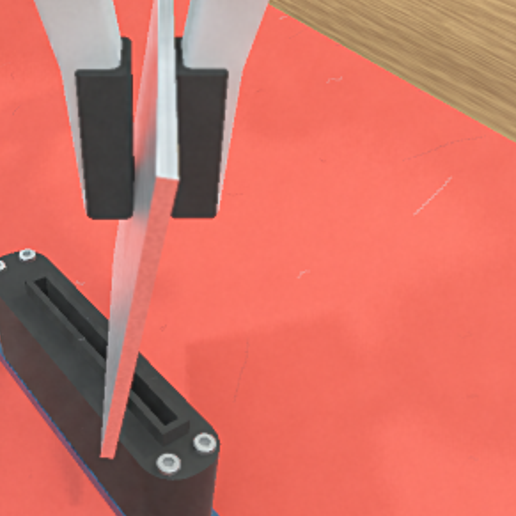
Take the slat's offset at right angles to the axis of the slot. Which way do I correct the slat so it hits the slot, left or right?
left
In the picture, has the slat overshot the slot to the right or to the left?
It has overshot to the right.
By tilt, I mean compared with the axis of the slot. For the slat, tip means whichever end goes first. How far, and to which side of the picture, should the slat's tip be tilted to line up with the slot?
9° to the right
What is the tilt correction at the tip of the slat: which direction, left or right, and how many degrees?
Right, 9°
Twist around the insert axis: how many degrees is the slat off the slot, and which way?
34°, clockwise
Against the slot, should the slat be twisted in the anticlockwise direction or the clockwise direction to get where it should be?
anticlockwise
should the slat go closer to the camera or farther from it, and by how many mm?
farther from the camera, 7.5 mm
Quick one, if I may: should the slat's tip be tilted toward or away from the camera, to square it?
Toward
